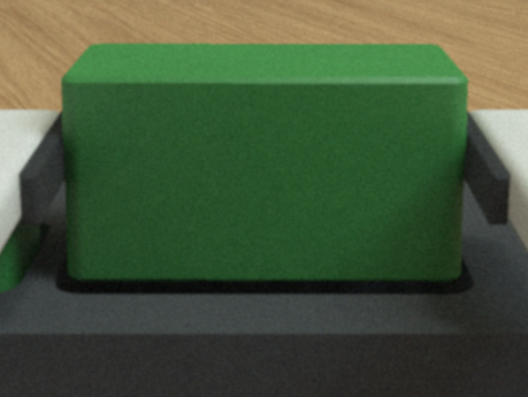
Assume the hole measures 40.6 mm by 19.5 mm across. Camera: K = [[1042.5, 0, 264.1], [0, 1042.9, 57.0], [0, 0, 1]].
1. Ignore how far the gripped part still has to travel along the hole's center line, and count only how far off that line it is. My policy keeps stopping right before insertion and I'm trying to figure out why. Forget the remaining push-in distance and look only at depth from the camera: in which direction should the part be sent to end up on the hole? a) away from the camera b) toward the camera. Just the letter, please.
b
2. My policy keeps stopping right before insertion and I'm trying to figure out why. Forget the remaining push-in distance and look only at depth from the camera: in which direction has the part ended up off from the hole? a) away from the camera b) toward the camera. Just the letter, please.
a
